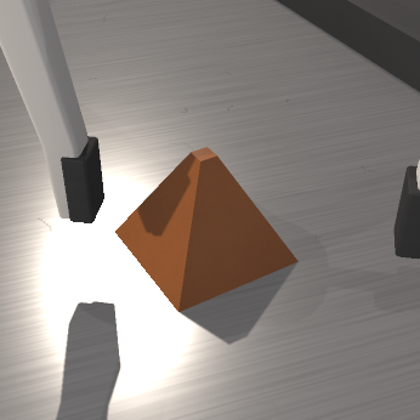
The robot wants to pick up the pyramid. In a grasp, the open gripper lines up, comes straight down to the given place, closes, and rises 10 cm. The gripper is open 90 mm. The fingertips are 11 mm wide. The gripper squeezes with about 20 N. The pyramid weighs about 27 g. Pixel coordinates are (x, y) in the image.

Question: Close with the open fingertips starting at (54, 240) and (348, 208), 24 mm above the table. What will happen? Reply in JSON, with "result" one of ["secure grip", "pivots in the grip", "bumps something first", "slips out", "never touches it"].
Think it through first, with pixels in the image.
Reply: Way in: clear.
The fingers overlap it by 2 mm from their tips.
They meet a corner or a slope.
That's too steep for friction to hold.
Answer: {"result": "slips out"}
